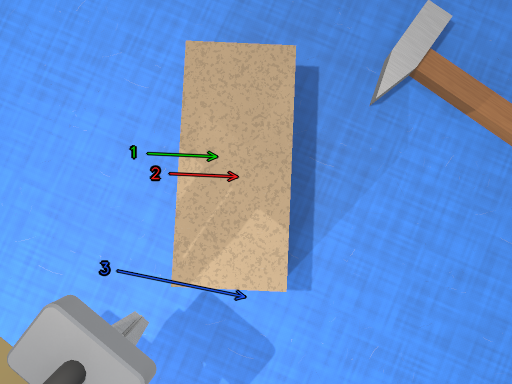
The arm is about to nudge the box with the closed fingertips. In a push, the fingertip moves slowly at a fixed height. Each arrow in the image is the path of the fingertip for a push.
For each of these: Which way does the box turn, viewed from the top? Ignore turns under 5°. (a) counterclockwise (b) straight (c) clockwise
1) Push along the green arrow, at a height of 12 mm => c
